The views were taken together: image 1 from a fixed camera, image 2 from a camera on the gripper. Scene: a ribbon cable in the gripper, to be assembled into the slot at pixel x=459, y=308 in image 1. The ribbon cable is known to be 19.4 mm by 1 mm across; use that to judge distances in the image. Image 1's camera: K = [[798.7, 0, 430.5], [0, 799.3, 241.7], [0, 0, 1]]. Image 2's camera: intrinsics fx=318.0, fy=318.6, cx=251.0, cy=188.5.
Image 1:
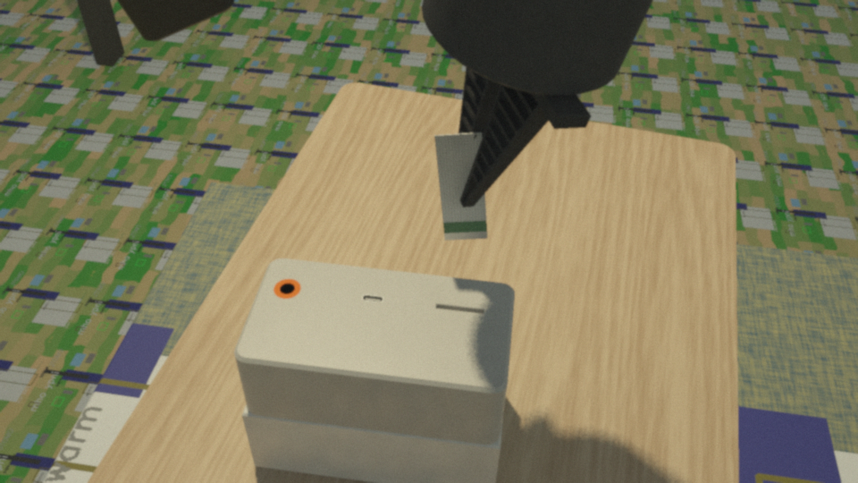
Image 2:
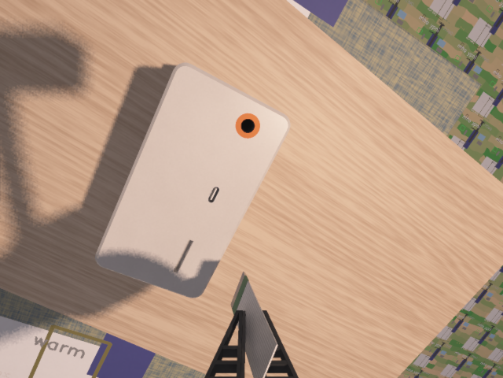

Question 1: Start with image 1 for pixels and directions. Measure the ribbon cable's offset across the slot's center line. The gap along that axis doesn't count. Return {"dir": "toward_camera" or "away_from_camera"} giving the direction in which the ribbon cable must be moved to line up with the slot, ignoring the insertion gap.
{"dir": "toward_camera"}

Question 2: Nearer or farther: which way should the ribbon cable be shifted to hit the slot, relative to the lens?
Nearer

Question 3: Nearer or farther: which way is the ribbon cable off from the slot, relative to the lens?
Farther

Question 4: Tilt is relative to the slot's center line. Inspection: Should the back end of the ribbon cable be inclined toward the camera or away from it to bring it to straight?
The back end should be inclined 5° toward the camera.

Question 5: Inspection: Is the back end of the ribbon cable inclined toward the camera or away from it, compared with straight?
The back end is inclined 5° away from the camera.

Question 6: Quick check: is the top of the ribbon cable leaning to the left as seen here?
Yes.

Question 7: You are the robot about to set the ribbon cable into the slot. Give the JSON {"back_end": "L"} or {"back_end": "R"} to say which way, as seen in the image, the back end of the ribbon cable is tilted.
{"back_end": "L"}

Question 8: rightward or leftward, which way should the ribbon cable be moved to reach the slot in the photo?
leftward

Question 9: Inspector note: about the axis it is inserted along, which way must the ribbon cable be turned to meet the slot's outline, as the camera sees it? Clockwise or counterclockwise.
clockwise

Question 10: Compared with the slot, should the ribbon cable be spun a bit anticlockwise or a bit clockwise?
clockwise

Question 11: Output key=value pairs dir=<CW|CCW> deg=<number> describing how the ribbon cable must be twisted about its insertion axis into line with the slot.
dir=CW deg=6

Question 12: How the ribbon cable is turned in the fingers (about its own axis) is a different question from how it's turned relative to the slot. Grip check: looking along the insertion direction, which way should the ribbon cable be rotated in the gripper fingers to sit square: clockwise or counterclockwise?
Counterclockwise

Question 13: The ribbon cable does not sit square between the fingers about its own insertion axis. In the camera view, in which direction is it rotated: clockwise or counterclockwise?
Clockwise

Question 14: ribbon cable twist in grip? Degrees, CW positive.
+21°
